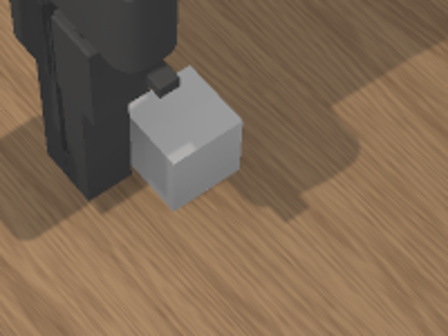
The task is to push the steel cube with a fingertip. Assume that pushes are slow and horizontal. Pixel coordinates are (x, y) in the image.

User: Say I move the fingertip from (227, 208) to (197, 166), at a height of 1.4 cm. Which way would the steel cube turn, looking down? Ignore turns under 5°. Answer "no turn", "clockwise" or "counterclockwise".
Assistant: no turn
